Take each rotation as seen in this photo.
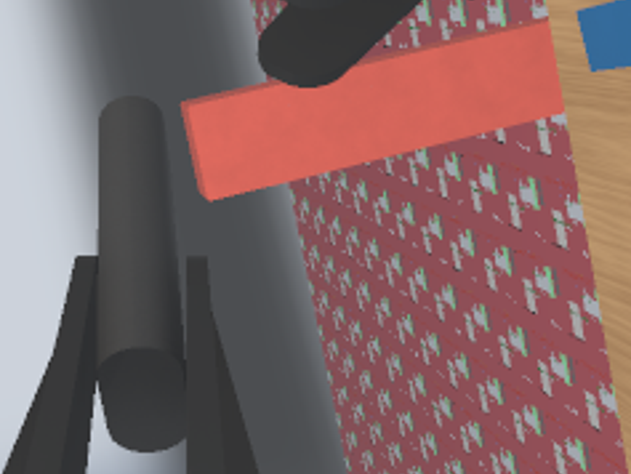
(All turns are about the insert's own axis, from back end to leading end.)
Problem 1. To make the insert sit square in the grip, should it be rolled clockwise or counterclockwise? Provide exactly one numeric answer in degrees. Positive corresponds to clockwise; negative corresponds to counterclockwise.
6.0

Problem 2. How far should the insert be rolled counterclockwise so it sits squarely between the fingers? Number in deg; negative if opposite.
-6.0
